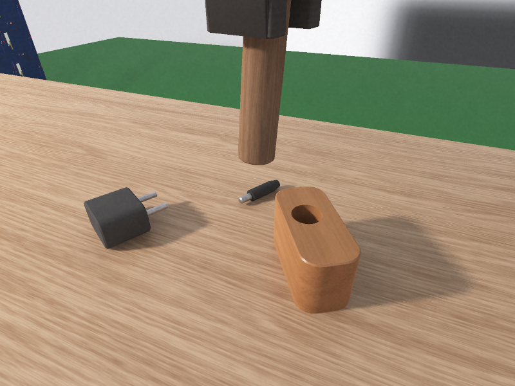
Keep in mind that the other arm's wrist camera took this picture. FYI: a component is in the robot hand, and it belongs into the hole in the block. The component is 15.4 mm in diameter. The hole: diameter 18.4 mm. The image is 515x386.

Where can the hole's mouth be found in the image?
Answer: (306, 214)
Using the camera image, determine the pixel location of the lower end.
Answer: (256, 158)
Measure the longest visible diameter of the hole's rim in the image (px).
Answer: 32
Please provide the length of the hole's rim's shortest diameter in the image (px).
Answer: 19
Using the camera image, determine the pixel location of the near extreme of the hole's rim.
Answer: (307, 224)
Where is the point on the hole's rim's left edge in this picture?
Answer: (291, 213)
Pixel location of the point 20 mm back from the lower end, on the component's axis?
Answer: (259, 110)
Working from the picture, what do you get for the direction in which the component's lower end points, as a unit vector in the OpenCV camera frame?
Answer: [-0.07, 0.87, 0.49]
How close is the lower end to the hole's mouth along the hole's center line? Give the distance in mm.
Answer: 53 mm
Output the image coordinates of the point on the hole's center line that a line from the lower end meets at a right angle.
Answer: (316, 130)
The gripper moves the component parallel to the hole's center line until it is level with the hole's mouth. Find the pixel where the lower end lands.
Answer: (256, 249)
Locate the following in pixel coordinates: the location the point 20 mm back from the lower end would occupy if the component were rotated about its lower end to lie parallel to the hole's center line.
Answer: (256, 111)
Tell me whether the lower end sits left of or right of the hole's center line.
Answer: left
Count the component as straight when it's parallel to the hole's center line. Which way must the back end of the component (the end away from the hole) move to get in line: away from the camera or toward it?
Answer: Toward it
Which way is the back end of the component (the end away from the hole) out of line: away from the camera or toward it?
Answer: Away from the camera
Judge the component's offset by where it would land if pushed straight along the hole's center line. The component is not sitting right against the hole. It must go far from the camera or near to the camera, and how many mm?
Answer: Far from the camera, by 33 mm.
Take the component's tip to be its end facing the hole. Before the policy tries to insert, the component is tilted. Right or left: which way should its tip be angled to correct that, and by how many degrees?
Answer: Right, 4 degrees
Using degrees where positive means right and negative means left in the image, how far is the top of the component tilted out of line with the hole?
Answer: 4°
